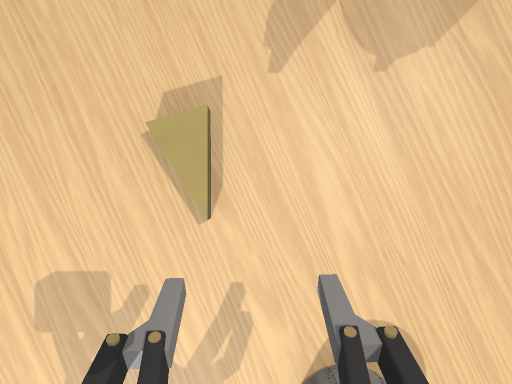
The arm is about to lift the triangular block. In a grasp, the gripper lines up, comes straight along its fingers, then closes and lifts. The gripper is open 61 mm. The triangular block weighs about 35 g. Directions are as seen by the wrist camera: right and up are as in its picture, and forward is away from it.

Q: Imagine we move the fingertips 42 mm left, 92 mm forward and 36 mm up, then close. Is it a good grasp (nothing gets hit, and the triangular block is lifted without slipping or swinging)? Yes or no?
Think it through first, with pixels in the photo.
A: Open fingertips: (153, 202) and (237, 200)
Their height above the table: 16 mm
Way in: clear.
The fingers overlap it by 9 mm from their tips.
Width at the pads: 10 mm
Once gripped, the pads press on it about 15° from head-on.
Weight: about 35 g
Center of mass: (189, 150)
The pads can hold that.
Answer: Yes

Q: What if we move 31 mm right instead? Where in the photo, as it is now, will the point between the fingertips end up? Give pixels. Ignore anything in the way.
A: (318, 284)

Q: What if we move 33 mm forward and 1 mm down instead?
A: (252, 271)

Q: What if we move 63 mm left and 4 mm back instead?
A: (112, 286)

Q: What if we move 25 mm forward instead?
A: (252, 272)

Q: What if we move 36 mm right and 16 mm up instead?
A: (330, 248)

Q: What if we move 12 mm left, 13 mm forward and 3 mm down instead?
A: (227, 284)

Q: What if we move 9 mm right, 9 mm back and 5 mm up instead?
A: (271, 279)

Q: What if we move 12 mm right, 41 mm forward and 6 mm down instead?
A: (273, 275)
